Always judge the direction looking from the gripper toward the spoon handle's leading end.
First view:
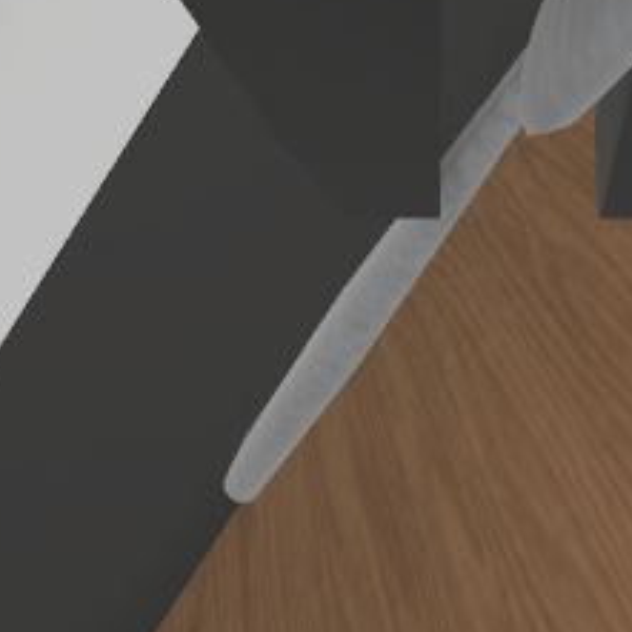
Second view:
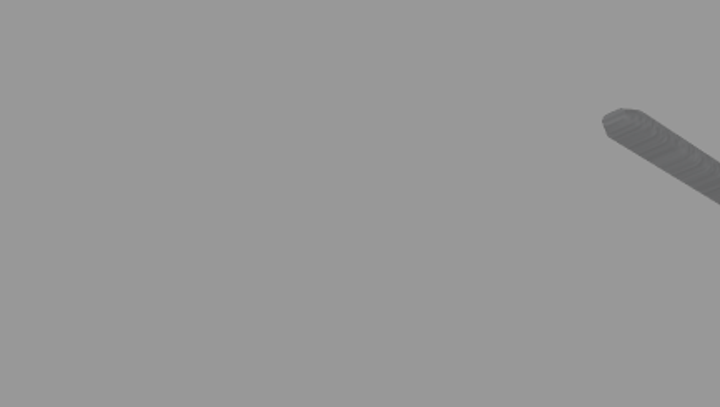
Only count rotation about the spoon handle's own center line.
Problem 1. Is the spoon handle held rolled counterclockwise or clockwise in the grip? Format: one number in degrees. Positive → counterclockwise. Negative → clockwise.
-23

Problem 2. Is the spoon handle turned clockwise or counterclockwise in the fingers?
clockwise
